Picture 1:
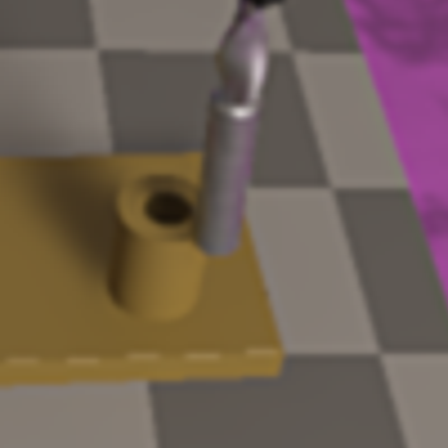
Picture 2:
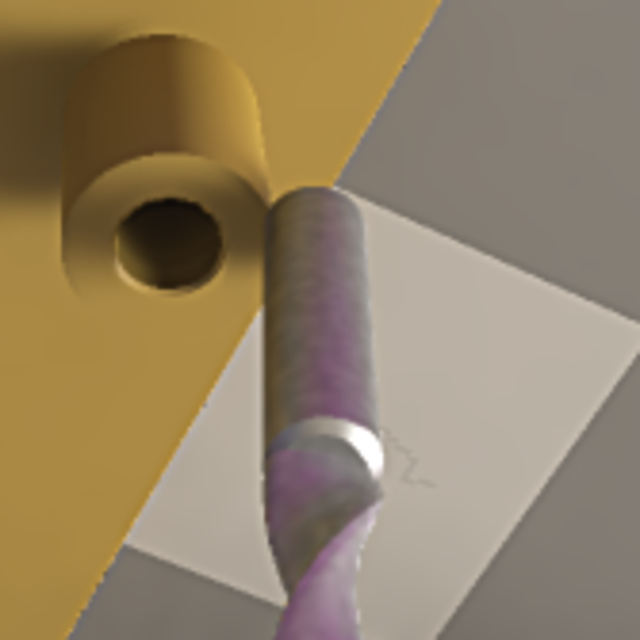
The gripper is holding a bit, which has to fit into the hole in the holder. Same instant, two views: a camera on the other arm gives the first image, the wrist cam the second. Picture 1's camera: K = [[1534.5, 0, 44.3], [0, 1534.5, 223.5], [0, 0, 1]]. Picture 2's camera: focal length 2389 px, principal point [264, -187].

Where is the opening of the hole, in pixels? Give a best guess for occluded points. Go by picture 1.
[166, 207]

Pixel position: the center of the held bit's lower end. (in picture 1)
[215, 243]

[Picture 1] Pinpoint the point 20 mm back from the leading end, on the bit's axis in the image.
[229, 145]

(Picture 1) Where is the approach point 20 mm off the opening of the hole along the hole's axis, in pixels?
[183, 115]

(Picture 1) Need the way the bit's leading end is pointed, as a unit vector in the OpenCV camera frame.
[-0.03, 0.75, 0.66]

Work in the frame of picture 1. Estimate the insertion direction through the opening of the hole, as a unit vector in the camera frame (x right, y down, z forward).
[-0.07, 0.71, 0.70]

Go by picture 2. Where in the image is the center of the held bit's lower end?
[314, 224]

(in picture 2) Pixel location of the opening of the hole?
[168, 247]

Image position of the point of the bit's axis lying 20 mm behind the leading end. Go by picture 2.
[319, 385]

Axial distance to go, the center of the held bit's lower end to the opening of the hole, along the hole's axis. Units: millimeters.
0.4 mm

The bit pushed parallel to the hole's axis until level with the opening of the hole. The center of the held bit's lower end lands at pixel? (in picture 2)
[313, 222]

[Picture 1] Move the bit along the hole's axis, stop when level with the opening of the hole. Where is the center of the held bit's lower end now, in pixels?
[214, 245]

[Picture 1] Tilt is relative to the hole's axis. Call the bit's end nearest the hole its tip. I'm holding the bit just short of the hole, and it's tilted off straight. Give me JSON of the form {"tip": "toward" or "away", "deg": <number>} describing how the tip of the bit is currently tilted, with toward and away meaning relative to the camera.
{"tip": "toward", "deg": 3}

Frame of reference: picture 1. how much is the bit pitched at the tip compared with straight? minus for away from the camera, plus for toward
+3°

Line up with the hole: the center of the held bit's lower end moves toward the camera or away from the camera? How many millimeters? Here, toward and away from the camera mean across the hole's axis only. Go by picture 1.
Away, 6.4 mm

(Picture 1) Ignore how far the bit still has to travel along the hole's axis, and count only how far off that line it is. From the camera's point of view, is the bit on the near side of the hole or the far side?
The near side.

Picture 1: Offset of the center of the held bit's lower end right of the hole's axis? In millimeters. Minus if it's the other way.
8.8

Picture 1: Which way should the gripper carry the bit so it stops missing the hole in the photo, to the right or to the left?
It should carry it to the left.

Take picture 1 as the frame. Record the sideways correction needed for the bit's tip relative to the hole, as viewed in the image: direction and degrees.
Left, 3°

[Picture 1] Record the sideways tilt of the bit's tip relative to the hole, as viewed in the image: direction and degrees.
Right, 3°

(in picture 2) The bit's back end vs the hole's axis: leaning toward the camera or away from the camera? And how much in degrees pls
0°

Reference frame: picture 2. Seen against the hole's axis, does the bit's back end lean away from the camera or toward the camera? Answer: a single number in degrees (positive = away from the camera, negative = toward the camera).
0

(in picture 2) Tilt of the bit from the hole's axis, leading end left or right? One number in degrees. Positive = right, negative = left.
4
